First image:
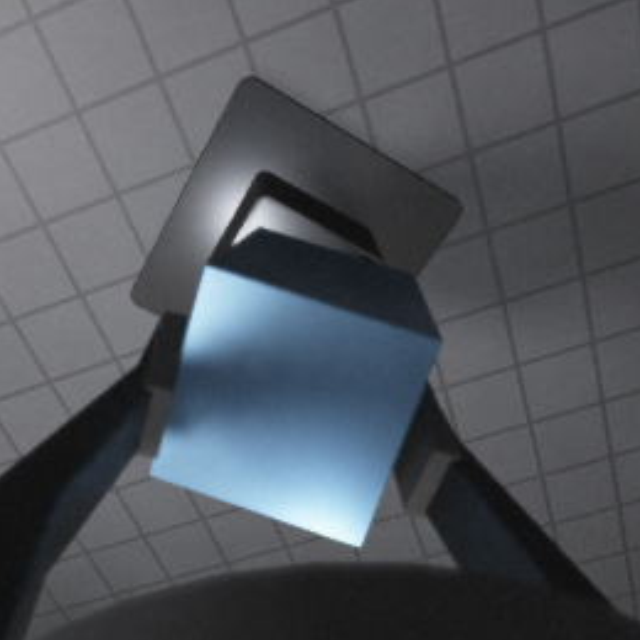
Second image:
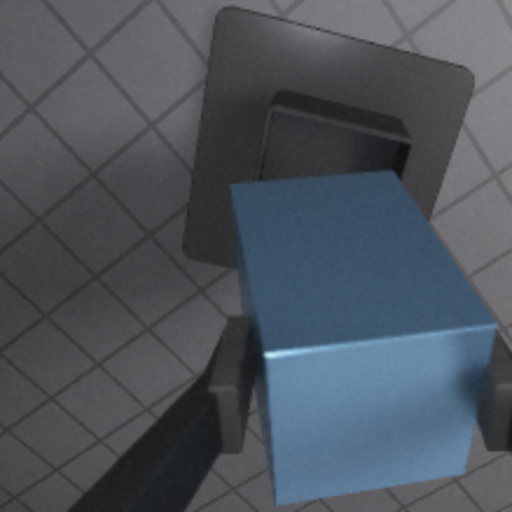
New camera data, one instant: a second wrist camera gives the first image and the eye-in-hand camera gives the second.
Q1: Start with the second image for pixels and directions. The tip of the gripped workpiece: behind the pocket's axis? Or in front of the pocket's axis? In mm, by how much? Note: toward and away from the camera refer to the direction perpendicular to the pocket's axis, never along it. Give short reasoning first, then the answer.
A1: The second image: tip at (313, 247), pocket at (326, 195)
The first image: tip at (311, 324), pocket at (288, 290)
Let g be the gap along the axis, d the offset away from the second image's camera, and s the offset to the right in the second image
s ≈ -3.7 mm
In the second image it looks 15.3 mm out along the axis: 0.3 g + 0.95 d + 0.03 s = 15.3
In the first image it looks 10.7 mm out along the axis: 0.4 g - 0.83 d - 0.38 s = 10.7
Solving: g = 34.4 mm, d = 5.4 mm
Final answer: 5.4 mm behind
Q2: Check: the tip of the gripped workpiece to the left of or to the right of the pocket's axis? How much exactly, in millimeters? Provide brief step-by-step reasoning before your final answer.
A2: Tip at (313, 247), pocket at (326, 195)
Gap along the axis ≈ 34.4 mm
Pushed straight in, it lands at (315, 210)
Its miss has a component of 10.8 px to the left
Scale that way ≈ 2.92 px/mm
Offset = 10.8 / 2.92 = 3.7 mm
Final answer: 3.7 mm left
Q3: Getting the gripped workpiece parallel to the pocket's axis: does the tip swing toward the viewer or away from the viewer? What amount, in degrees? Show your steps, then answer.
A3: Tip at (313, 247)
50 mm back along its center line: (353, 355)
If it were straight, that would be at (309, 328)
The difference has a component of 29.5 px away from the viewer
At about 3.68 px/mm, that's 29.5 / 3.68 = 8.0 mm
Its tail end leans asin(8.0 / 50) = 9° that way, so its tip points toward the viewer
Final answer: 9° away
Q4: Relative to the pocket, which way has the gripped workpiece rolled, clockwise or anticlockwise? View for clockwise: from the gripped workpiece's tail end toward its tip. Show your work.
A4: Across its tip, its midline runs from (236, 255) to (387, 239)
Matched to the pocket, that would run from (237, 238) to (384, 255)
So it's rolled about 14° anticlockwise
Final answer: anticlockwise
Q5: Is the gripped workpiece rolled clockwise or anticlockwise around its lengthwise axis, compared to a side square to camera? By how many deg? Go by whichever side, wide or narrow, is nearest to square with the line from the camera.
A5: 17° clockwise
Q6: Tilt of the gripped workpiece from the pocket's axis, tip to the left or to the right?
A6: left
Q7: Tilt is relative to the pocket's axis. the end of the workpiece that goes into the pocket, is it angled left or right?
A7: left
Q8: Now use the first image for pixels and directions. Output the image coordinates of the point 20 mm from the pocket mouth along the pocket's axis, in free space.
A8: (291, 315)
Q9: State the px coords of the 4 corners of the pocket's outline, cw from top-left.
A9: (263, 199), (384, 266), (310, 370), (196, 313)
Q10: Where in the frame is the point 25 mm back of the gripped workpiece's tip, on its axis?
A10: (305, 347)
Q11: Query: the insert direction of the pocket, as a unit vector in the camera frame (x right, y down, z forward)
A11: [0.00, -0.48, 0.88]
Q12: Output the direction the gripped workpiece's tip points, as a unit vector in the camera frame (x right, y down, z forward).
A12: [0.15, -0.27, 0.95]
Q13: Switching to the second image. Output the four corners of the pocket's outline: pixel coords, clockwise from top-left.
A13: (272, 110), (411, 144), (373, 270), (246, 242)
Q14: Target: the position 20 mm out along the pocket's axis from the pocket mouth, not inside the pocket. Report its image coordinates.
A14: (326, 214)
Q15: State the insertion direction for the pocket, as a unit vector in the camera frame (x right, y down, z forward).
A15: [0.00, -0.48, 0.88]
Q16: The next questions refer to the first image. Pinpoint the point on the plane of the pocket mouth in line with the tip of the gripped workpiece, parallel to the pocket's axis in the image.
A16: (304, 279)
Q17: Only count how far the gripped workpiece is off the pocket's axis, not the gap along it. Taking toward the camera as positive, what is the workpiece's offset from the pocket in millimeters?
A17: 3.2 mm
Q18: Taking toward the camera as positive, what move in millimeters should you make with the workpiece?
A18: -3.2 mm
